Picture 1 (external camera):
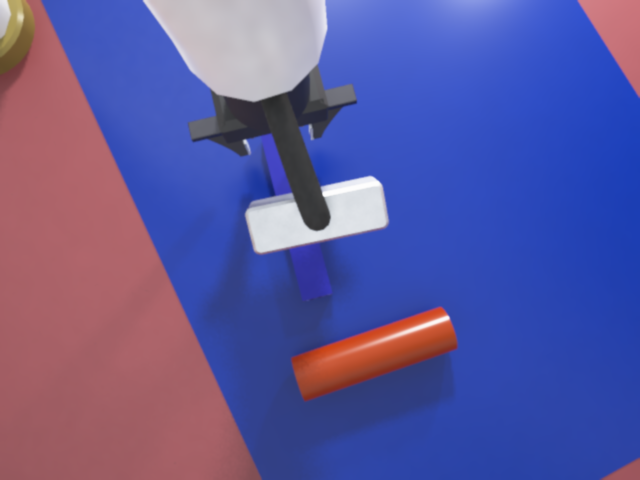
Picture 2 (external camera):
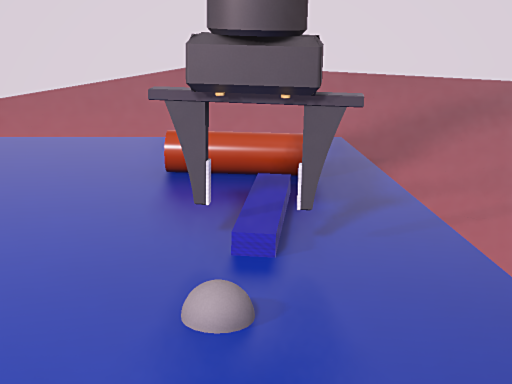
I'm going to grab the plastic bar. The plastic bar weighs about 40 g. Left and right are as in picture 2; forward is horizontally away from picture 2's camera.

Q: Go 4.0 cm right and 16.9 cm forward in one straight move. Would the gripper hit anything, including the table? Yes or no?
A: Yes
